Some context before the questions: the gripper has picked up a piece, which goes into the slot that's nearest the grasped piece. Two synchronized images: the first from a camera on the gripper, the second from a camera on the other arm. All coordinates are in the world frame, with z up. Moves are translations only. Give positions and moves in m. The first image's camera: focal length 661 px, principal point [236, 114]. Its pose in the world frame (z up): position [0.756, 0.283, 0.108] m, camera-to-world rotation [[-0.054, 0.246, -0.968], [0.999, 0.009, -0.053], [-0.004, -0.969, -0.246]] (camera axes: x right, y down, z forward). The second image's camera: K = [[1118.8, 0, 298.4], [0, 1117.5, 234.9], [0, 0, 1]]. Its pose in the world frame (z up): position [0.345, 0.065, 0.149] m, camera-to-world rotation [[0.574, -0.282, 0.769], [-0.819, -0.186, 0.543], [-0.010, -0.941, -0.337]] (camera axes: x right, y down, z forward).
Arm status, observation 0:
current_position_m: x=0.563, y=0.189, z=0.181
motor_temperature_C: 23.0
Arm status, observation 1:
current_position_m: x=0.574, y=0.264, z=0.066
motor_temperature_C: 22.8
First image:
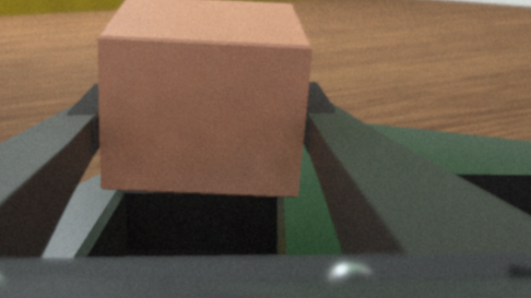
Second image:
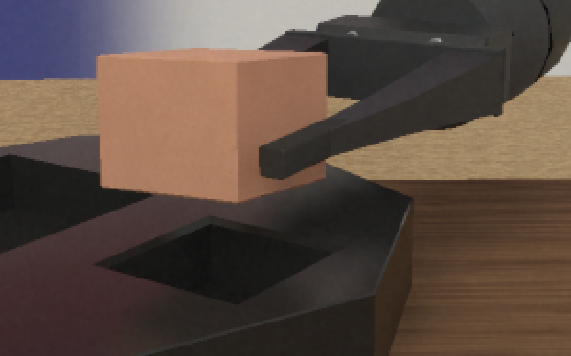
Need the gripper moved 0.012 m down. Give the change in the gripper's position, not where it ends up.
x=0.000, y=0.000, z=-0.012

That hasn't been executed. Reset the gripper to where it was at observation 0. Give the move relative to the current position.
x=-0.011, y=-0.075, z=0.115
